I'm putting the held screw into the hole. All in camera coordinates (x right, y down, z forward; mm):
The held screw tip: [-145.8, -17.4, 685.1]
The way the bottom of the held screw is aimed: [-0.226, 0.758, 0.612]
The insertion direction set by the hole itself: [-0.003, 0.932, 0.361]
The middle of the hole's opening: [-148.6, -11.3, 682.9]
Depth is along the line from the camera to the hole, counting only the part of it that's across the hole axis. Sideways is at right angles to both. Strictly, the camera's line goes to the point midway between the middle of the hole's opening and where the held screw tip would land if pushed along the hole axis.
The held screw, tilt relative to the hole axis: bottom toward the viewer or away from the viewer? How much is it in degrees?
Away, 20°
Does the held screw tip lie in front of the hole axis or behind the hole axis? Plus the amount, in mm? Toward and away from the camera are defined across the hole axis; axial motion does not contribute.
Behind, 3.6 mm
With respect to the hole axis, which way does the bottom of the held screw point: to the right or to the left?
Left
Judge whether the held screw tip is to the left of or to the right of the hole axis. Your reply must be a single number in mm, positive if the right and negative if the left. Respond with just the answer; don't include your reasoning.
3.6
